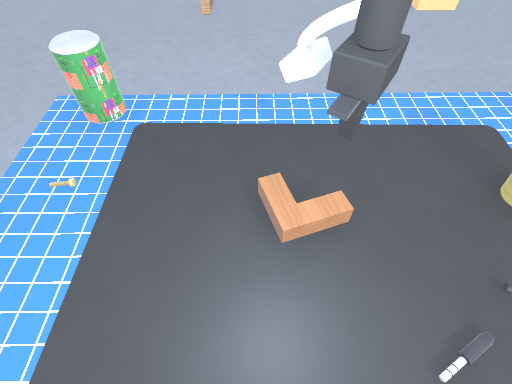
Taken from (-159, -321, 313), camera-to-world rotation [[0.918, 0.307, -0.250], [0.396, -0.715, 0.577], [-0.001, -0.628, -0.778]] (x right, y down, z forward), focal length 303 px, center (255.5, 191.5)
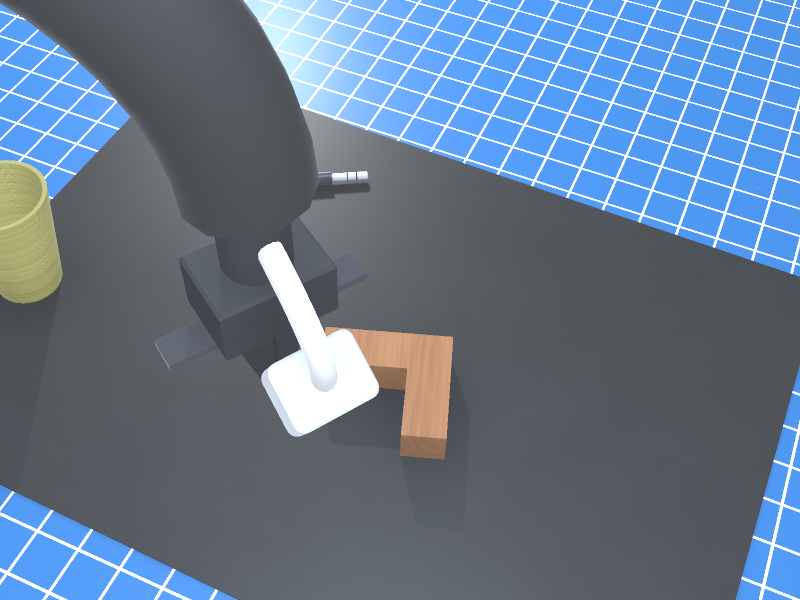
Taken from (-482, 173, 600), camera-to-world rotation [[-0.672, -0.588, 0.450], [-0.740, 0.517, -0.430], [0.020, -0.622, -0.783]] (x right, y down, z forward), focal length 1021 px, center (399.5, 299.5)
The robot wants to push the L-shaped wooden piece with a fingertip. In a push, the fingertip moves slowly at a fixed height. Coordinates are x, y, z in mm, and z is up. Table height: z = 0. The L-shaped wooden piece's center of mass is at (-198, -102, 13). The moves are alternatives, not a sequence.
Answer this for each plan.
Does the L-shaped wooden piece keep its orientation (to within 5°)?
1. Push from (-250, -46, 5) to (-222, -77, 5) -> Yes
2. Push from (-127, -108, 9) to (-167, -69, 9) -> No
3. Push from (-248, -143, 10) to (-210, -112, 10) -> Yes
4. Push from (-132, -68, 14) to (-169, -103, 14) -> No
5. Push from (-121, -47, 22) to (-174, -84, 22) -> Yes
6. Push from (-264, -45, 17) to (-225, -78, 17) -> Yes
